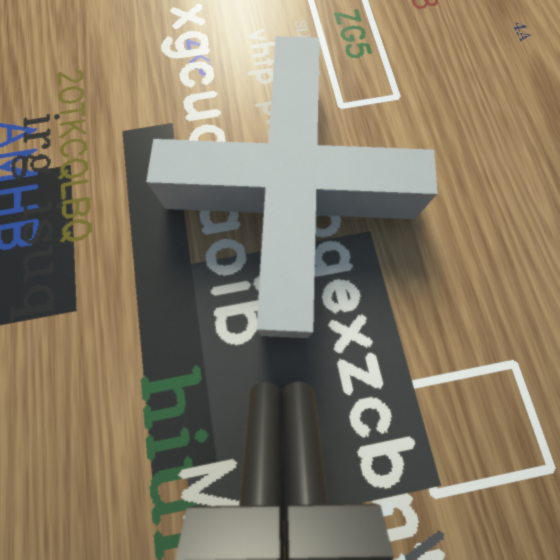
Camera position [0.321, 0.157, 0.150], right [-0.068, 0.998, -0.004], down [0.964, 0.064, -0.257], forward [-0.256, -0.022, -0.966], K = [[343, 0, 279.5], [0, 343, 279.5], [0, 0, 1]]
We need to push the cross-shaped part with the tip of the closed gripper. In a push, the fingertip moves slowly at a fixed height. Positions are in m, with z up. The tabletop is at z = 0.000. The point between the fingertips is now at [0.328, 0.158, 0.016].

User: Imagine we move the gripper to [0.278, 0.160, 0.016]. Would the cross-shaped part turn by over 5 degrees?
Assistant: No

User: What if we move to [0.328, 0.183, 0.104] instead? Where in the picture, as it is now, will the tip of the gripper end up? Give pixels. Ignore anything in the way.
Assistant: [488, 445]

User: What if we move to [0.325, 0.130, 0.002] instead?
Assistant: [215, 377]

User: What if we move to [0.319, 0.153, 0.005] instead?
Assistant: [272, 364]

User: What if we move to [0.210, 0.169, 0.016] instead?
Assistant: [322, 124]

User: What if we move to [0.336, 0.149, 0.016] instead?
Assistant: [256, 411]

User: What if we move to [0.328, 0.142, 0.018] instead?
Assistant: [238, 388]

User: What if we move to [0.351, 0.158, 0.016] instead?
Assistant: [277, 459]
